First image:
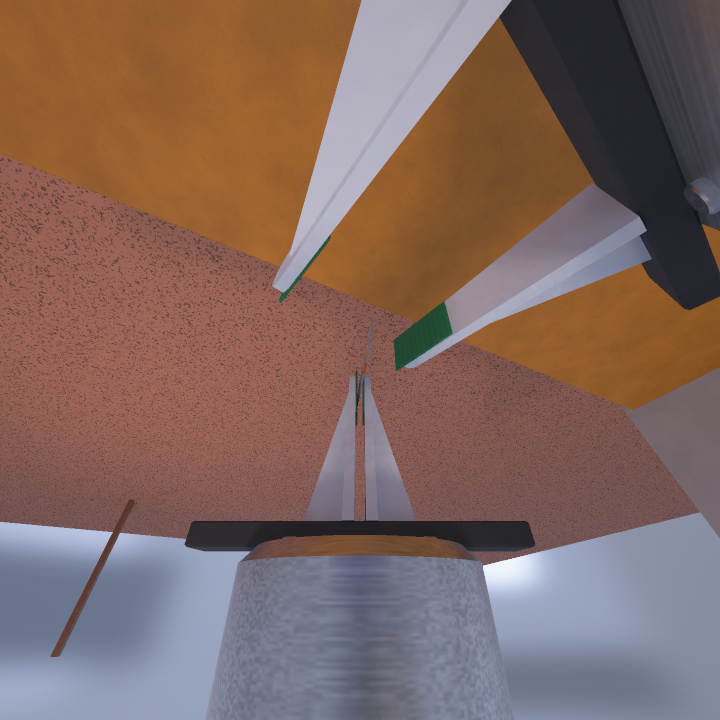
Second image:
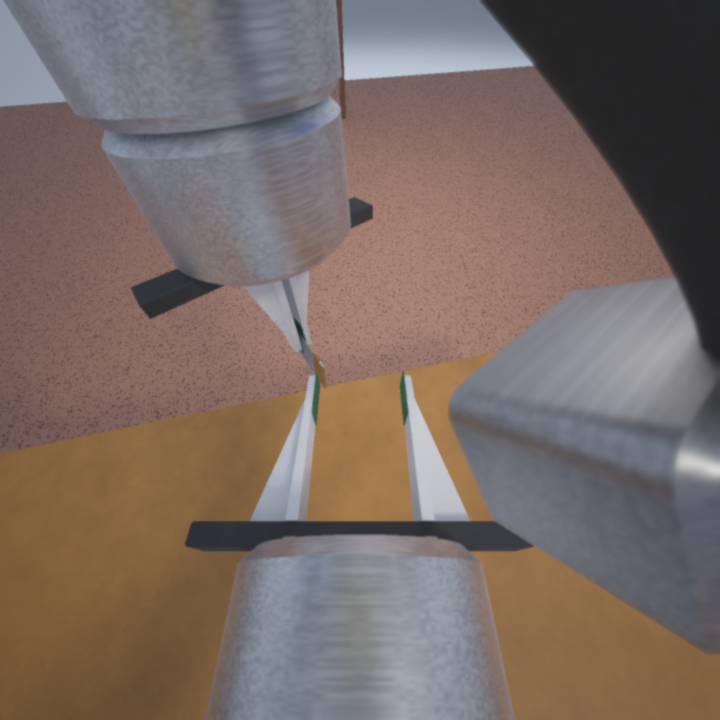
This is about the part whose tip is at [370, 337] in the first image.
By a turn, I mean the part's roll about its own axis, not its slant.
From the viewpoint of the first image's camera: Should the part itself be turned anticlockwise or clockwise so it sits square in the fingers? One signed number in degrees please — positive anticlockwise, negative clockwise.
7

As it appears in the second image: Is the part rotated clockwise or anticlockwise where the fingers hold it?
Clockwise

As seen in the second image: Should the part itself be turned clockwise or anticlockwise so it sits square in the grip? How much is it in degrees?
Anticlockwise, 7°

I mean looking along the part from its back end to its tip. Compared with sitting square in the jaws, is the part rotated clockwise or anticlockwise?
Anticlockwise
